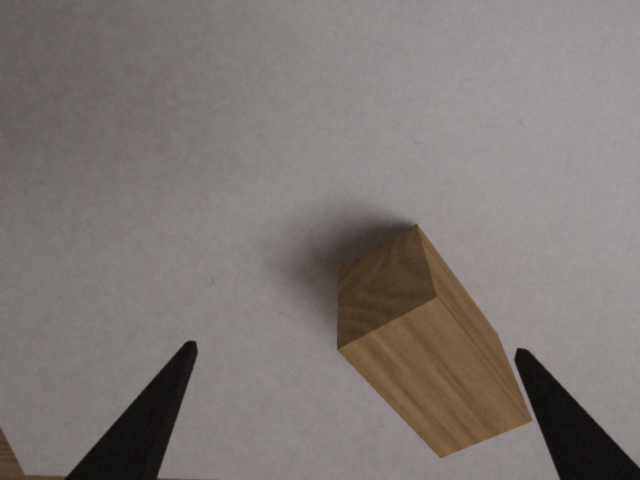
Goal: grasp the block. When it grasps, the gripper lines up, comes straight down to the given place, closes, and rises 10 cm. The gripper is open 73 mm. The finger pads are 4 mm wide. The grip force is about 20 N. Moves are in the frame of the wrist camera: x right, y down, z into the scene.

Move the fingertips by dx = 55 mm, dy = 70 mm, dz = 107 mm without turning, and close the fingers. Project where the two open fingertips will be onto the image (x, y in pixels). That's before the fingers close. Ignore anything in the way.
(378, 450) and (543, 455)

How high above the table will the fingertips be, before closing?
68 mm

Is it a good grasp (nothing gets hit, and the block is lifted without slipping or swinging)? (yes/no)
no
